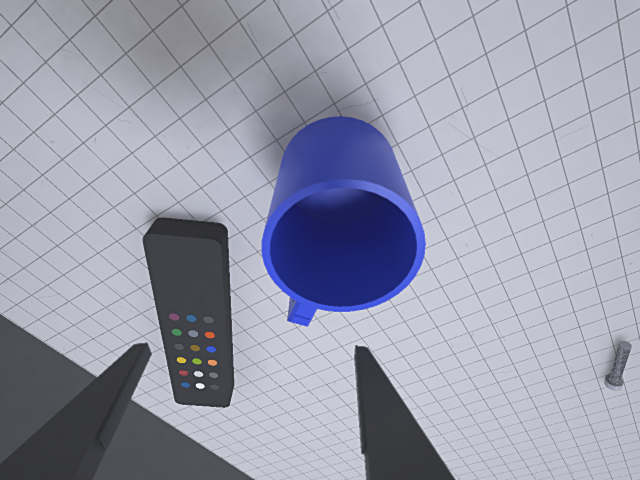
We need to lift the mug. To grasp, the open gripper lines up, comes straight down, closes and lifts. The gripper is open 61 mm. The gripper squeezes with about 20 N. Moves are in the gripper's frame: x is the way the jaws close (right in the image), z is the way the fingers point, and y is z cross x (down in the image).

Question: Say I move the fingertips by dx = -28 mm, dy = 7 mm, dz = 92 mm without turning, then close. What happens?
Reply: It's held firmly, and lifts cleanly.
